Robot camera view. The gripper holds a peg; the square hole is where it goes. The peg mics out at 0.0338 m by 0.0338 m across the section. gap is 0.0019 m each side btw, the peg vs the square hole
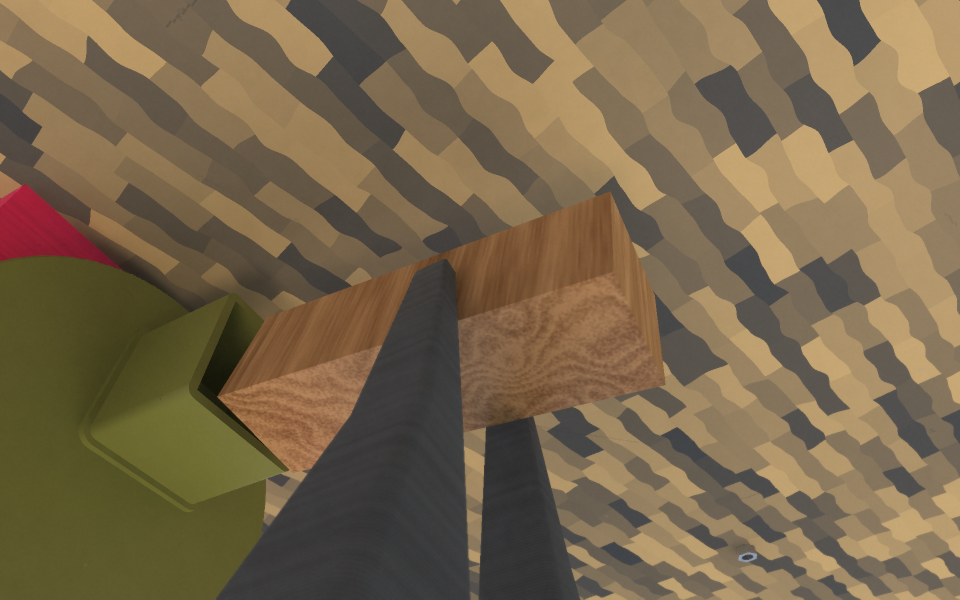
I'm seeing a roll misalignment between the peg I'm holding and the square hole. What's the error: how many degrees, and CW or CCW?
6° CW

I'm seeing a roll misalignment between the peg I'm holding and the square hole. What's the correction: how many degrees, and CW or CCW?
6° CCW

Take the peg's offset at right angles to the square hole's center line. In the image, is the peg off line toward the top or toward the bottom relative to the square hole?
Toward the bottom

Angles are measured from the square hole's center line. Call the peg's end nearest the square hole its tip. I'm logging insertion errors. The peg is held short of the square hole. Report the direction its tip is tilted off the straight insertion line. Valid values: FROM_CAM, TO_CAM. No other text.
FROM_CAM

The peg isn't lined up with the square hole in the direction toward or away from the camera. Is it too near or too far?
Too near

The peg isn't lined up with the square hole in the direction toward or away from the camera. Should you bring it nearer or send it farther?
Farther

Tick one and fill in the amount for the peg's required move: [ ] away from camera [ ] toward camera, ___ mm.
Away from camera, 4.9 mm

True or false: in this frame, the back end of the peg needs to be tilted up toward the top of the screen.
True

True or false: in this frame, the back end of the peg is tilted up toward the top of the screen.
False

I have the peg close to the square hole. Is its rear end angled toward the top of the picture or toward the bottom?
Bottom
